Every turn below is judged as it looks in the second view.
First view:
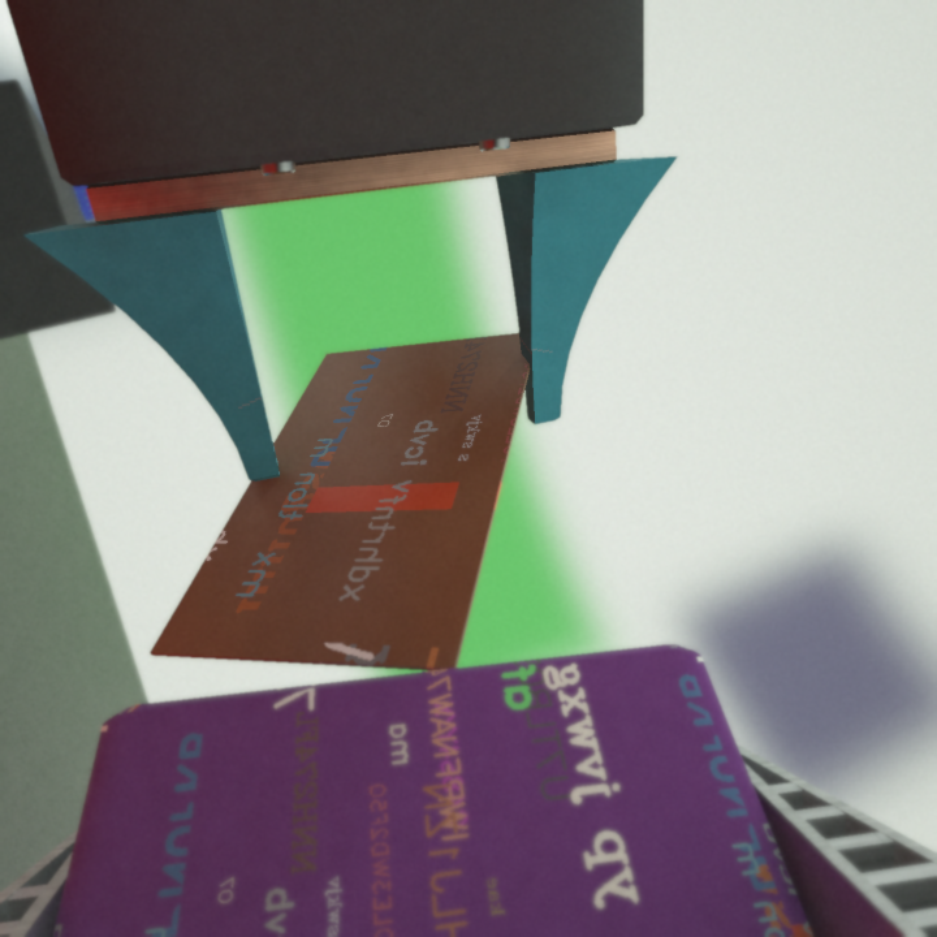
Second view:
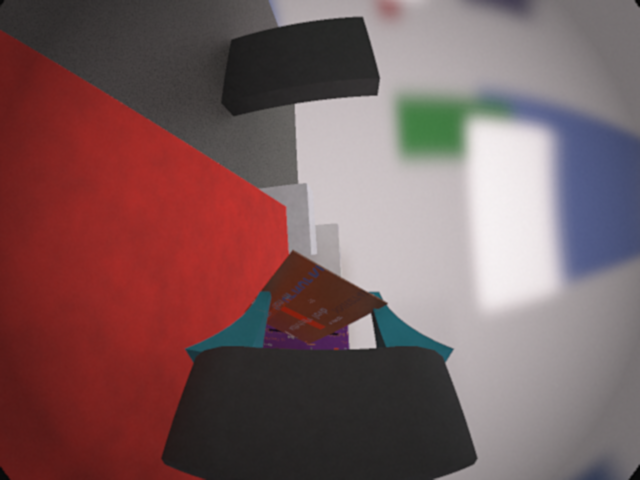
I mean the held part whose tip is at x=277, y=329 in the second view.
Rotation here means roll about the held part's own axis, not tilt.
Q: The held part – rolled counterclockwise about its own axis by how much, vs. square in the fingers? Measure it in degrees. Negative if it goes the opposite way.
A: -16

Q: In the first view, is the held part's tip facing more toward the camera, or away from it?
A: toward
